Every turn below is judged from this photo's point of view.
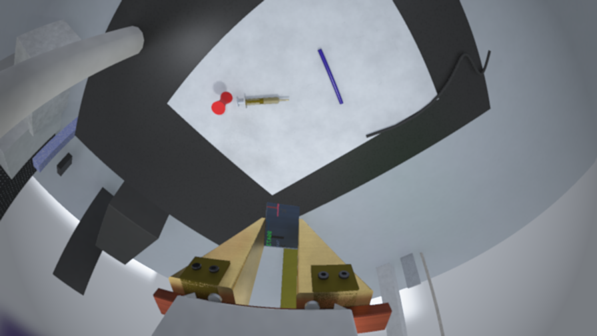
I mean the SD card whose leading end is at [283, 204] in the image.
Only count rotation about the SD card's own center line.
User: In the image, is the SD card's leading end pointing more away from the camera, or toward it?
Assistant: Away
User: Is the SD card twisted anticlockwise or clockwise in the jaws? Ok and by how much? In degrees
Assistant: Clockwise, 17°
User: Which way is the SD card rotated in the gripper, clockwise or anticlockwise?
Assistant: Clockwise
